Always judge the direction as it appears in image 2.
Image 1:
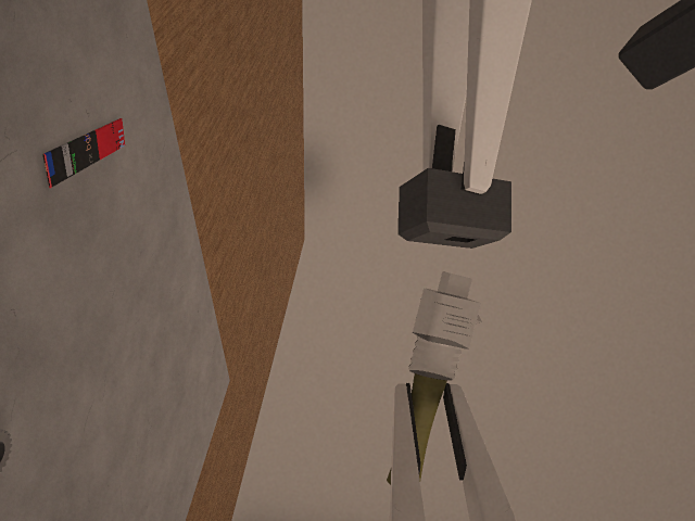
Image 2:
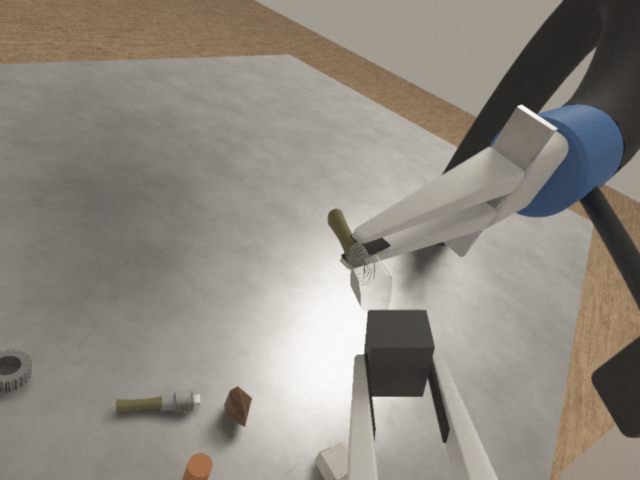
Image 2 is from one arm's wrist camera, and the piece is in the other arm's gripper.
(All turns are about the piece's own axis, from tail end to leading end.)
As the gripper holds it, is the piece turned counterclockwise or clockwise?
counterclockwise
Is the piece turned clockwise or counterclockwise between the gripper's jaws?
counterclockwise
